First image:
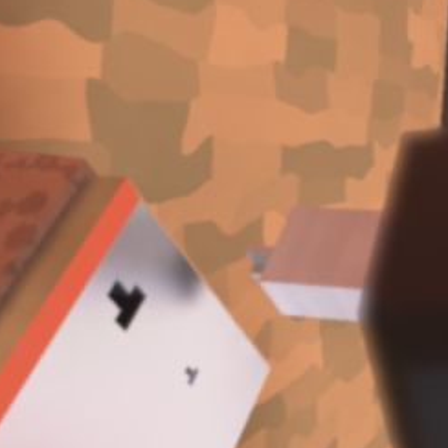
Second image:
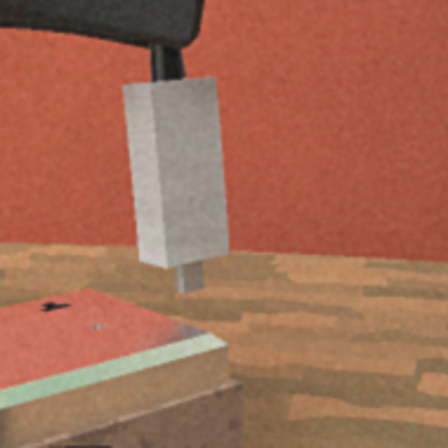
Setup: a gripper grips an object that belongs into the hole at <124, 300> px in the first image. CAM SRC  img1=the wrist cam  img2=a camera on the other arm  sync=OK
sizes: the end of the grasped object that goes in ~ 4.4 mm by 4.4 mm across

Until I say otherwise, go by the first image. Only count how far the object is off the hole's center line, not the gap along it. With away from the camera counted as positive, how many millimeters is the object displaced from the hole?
23.3 mm
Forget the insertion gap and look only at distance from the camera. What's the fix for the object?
Move it toward the camera.
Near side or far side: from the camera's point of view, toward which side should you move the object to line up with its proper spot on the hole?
Near side
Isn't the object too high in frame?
Yes
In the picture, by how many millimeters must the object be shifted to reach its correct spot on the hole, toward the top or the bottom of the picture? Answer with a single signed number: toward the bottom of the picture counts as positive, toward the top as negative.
+7.0 mm
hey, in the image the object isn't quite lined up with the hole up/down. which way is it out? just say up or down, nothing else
up
